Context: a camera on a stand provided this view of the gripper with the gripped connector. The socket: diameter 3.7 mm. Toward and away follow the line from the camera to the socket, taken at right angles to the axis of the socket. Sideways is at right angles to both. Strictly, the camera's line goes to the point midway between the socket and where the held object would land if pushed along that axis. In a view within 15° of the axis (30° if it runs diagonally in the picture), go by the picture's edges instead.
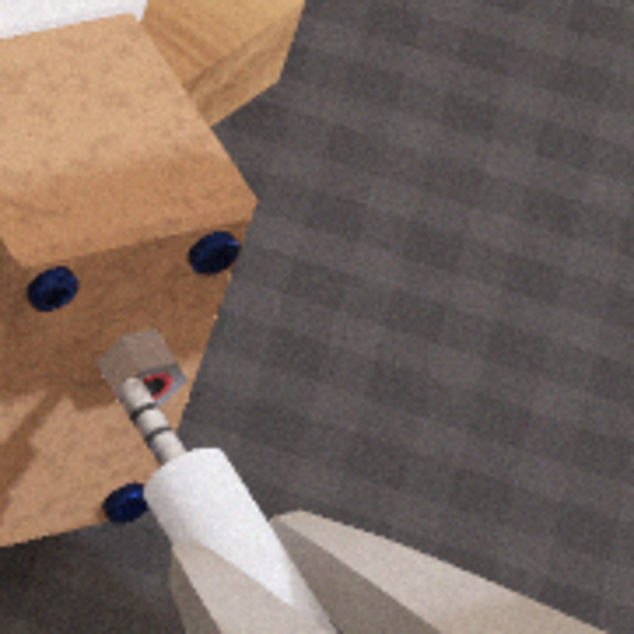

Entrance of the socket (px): (151, 388)
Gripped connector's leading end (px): (126, 384)
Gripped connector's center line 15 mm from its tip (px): (188, 483)
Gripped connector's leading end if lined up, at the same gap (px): (156, 396)
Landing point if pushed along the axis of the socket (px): (121, 376)
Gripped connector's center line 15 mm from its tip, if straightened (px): (185, 481)

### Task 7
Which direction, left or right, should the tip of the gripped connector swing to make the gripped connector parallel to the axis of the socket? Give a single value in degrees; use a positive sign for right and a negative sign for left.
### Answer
1

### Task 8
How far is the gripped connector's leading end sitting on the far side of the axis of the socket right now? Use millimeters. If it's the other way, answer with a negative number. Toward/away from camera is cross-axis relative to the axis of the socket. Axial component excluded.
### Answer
-5.8

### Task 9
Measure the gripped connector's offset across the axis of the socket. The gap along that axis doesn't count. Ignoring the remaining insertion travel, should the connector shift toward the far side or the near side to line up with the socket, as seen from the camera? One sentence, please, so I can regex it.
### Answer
It should shift toward the far side.
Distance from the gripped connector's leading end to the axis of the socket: 6.2 mm
